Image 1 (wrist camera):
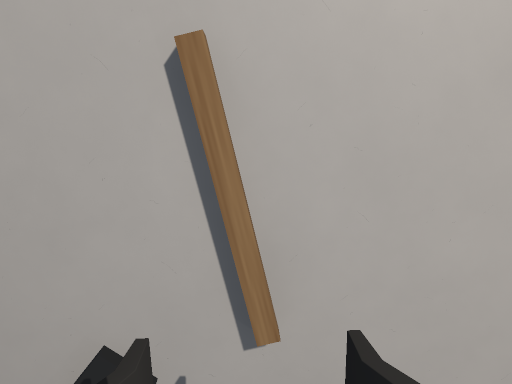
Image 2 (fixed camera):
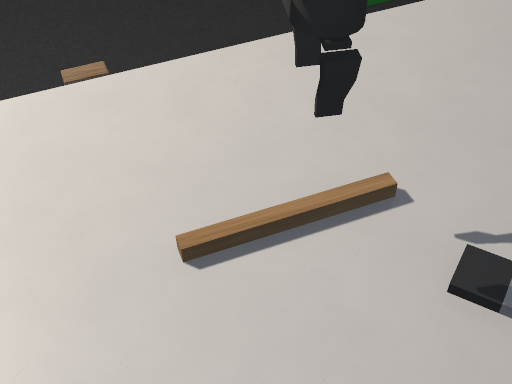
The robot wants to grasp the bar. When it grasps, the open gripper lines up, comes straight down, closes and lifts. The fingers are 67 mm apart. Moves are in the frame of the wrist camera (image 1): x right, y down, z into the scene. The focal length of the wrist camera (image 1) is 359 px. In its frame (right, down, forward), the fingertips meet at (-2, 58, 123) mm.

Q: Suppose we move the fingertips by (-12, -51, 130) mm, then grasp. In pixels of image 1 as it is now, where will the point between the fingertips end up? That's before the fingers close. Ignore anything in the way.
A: (235, 202)

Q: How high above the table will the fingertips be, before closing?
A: 10 mm

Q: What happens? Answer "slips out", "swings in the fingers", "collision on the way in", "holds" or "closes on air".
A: holds

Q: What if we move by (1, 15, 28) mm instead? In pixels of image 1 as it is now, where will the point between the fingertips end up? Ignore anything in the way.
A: (252, 367)

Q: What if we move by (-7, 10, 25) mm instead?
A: (232, 357)

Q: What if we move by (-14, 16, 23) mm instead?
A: (217, 374)

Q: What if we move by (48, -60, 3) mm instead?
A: (387, 187)
